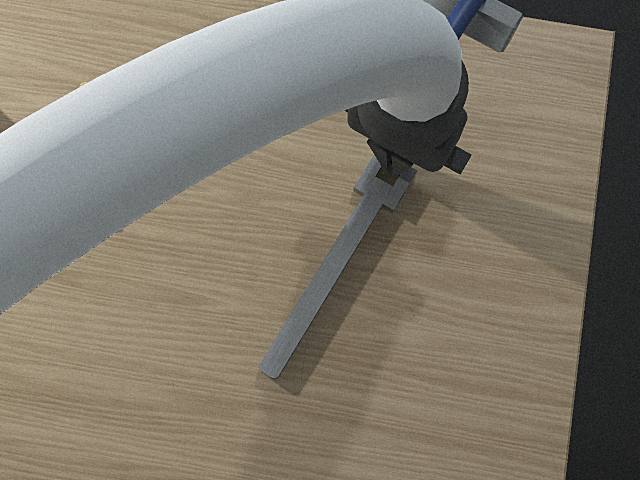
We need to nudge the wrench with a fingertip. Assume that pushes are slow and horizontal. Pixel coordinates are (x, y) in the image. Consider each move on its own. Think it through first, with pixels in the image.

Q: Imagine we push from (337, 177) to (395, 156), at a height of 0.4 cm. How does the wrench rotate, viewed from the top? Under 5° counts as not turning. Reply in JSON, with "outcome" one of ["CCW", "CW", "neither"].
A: Center of mass: (339, 255)
Looking along the push, its line passes 5.7 cm left of the center of mass.
Pushing on the left turns it clockwise.
Answer: {"outcome": "CW"}

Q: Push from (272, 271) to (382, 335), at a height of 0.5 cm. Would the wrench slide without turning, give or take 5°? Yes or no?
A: Center of mass: (339, 255)
Looking along the push, its line passes 3.6 cm right of the center of mass.
Pushing on the right turns it counterclockwise.
Answer: No

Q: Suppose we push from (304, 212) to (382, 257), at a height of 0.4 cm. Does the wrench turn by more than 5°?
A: Center of mass: (339, 255)
Looking along the push, its line passes 1.5 cm left of the center of mass.
Pushing on the left turns it clockwise.
Answer: Yes.

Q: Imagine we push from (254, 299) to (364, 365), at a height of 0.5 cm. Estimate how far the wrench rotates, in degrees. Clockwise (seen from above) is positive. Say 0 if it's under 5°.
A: Center of mass: (339, 255)
Looking along the push, its line passes 6.1 cm right of the center of mass.
Pushing on the right turns it counterclockwise.
Answer: -35

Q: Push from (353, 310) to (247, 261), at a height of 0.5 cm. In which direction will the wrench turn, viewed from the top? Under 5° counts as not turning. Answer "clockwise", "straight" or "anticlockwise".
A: Center of mass: (339, 255)
Looking along the push, its line passes 3.4 cm left of the center of mass.
Pushing on the left turns it clockwise.
Answer: clockwise

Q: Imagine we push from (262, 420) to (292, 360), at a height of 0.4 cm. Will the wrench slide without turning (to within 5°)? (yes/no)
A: Center of mass: (339, 255)
Looking along the push, its line passes 0.4 cm right of the center of mass.
That leaves almost no lever to turn it.
Answer: yes

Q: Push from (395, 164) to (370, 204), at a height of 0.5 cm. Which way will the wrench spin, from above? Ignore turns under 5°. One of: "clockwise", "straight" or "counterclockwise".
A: Center of mass: (339, 255)
The line of the push goes through the center of mass.
That leaves almost no lever to turn it.
Answer: straight

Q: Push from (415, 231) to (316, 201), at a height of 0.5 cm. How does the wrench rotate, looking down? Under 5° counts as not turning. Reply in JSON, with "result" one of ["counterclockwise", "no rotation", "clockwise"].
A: Center of mass: (339, 255)
Looking along the push, its line passes 3.5 cm right of the center of mass.
Pushing on the right turns it counterclockwise.
Answer: {"result": "counterclockwise"}
